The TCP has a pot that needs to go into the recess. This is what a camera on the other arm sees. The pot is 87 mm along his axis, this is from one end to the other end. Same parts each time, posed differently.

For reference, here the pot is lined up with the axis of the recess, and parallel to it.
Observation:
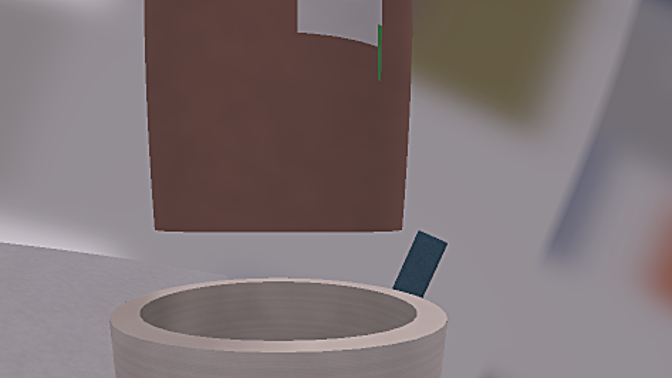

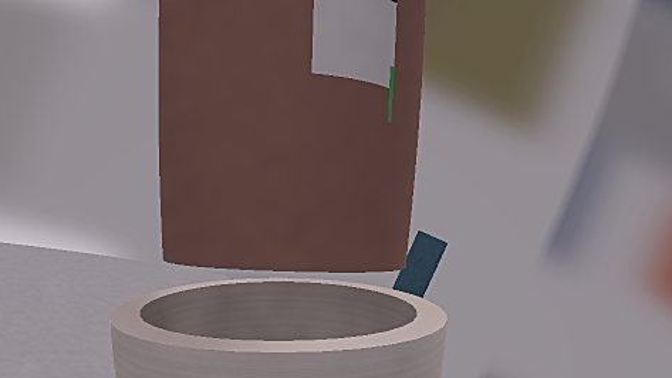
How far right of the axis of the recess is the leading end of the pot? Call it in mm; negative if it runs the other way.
1.3
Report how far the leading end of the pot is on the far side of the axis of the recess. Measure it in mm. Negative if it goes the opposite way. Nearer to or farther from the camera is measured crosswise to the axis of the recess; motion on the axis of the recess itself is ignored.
0.7
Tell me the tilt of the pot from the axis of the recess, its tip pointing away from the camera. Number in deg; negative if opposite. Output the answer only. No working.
-2

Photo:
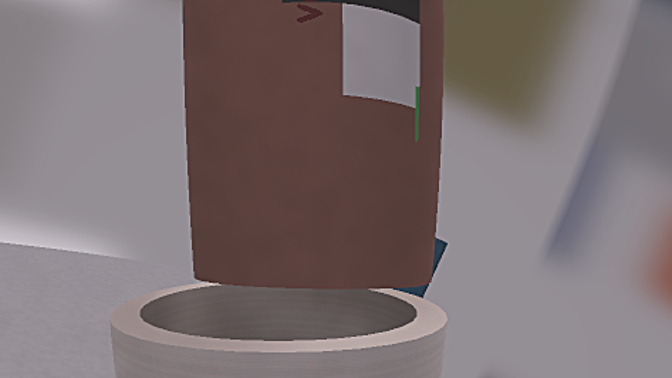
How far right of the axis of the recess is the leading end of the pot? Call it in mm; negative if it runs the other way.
7.5
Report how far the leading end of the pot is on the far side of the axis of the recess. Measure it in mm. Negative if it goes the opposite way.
2.5
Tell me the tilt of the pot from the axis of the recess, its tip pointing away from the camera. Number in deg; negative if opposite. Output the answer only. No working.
-3

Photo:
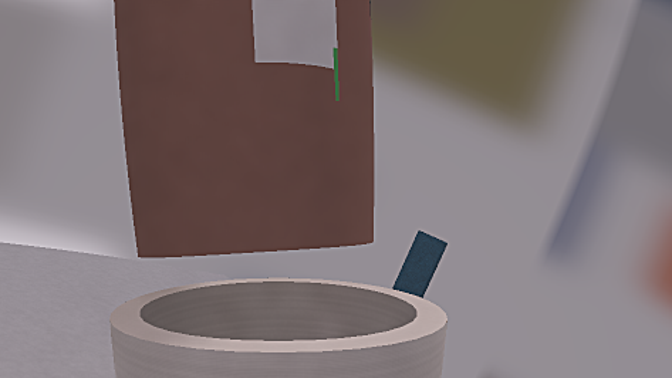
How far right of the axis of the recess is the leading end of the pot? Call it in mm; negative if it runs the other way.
-5.0
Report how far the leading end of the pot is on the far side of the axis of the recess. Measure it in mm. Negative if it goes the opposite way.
4.6
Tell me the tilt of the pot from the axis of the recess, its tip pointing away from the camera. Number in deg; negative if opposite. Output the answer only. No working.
-2

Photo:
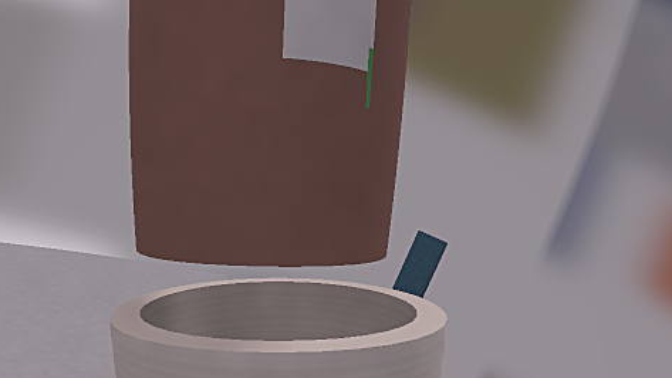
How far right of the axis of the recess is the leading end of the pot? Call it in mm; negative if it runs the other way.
-3.6
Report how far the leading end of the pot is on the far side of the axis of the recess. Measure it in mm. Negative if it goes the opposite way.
-2.1
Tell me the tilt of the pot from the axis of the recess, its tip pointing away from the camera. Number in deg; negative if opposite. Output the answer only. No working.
2

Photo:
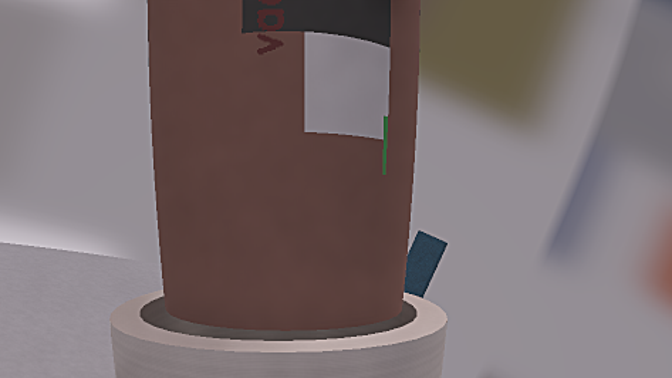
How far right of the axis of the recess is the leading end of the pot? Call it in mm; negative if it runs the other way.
1.2
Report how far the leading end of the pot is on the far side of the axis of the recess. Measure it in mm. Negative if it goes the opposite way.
1.0
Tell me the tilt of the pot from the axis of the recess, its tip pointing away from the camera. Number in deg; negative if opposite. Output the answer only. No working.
0

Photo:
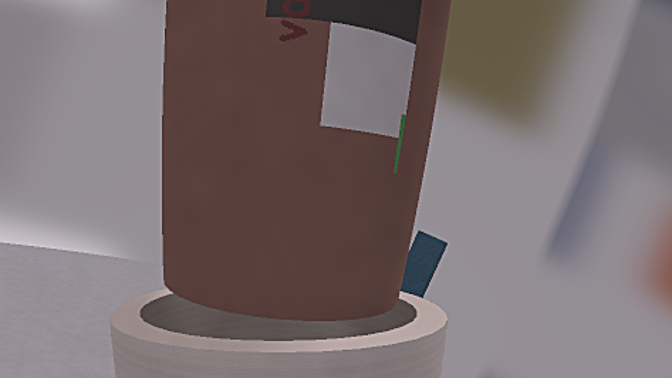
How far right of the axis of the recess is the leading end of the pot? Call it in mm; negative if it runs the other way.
0.7
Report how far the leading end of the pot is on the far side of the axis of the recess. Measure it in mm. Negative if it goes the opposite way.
2.6
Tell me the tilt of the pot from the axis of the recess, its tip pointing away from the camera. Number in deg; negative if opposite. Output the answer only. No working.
6

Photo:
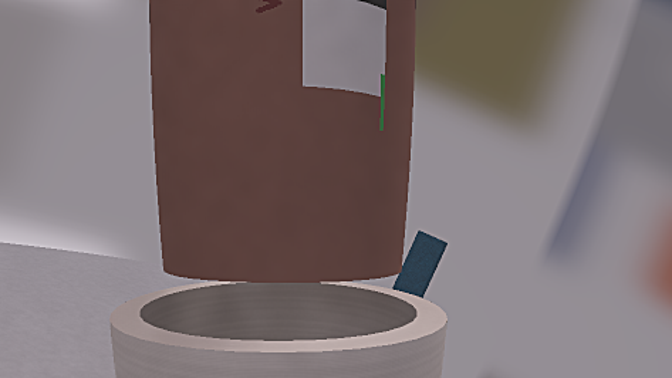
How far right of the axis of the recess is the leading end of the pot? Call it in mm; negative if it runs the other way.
0.9
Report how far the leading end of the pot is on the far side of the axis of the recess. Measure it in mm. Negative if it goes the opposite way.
2.4
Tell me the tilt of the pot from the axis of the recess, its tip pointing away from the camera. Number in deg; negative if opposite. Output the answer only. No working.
0
